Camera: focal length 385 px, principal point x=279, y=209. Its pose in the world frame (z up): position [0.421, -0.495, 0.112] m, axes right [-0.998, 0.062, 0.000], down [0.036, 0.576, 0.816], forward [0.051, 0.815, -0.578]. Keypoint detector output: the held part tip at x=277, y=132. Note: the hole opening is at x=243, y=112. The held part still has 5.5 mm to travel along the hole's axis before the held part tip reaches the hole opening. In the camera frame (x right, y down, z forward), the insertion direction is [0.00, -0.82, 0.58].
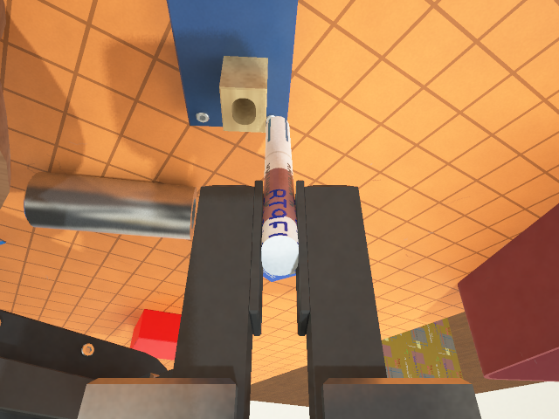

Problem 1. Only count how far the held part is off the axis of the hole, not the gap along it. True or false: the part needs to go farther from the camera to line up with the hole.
False

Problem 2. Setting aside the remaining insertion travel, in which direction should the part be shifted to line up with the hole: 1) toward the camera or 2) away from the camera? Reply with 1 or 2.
1
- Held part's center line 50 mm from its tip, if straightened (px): x=277, y=293

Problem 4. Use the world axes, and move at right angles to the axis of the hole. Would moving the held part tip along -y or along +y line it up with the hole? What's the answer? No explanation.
-y

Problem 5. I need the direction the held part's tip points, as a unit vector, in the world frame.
[0.03, 0.32, -0.95]
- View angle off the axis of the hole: 41°

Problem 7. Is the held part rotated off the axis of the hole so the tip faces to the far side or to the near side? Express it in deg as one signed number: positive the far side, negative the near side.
19

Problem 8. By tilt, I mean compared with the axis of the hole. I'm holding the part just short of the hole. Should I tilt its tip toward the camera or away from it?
Toward the camera.

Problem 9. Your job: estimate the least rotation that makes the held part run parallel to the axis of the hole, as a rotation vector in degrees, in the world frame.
[-18, 2, 0]
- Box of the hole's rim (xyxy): [231, 98, 255, 124]

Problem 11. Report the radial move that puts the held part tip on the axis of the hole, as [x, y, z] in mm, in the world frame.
[9.8, -3.5, 0.0]

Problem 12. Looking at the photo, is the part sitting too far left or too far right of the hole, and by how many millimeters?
Too far right, 10 mm
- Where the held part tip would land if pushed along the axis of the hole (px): x=277, y=119
